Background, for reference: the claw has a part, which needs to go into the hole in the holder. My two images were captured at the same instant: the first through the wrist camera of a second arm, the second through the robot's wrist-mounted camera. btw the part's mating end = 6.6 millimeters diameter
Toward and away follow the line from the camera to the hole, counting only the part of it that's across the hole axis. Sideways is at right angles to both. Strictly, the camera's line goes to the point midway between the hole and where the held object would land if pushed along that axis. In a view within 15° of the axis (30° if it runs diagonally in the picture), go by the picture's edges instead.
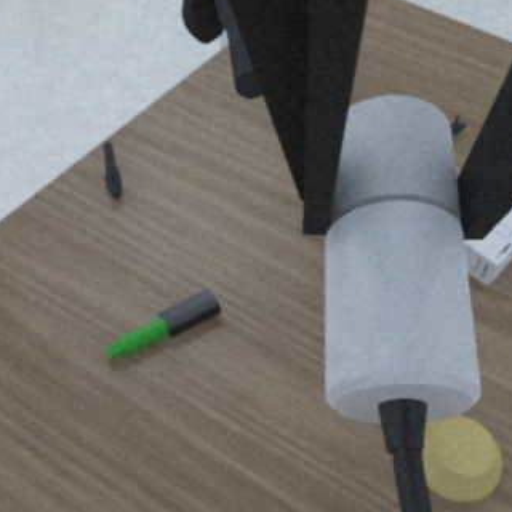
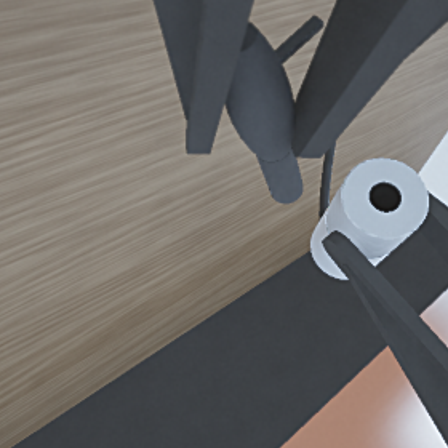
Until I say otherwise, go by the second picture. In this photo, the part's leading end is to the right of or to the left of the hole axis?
Left
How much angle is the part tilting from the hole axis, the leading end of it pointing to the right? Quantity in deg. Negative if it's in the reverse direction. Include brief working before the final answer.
Leading end at [286, 188]
30 mm back along its center line: [264, 118]
If it were straight, that would be at [311, 120]
The difference has a component of 41.6 px to the left
At about 6.43 px/mm, that's 41.6 / 6.43 = 6.5 mm
Its tail end leans asin(6.5 / 30) = 13° that way, so its leading end points to the right
So: 13
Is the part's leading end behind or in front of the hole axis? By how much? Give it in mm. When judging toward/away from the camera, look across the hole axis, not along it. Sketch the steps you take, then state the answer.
The second picture: leading end at [286, 188], hole at [385, 197]
The first picture: leading end at [251, 85], hole at [387, 139]
Let g be the gap along the axis, d the offset away from the second picture's camera, and s the offset to the right in the second picture
s ≈ -18.7 mm
In the second picture it looks -10.1 mm out along the axis: 0.43 g + 0.89 d + 0.13 s = -10.1
In the first picture it looks 12.8 mm out along the axis: 0.76 g - 0.31 d + 0.58 s = 12.8
Solving: g = 23.1 mm, d = -19.8 mm
So: In front, 19.8 mm
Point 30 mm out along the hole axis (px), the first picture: [380, 14]
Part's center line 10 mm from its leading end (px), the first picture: [246, 56]
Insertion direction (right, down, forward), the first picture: [-0.02, 0.90, -0.44]
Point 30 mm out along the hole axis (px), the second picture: [429, 143]
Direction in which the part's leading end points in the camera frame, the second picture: [0.28, 0.32, 0.91]
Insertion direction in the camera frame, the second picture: [0.04, 0.30, 0.95]
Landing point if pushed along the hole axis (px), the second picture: [274, 223]
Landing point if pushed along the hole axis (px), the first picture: [244, 179]
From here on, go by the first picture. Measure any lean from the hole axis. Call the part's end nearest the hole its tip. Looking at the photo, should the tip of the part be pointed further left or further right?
It should be pointed further left.
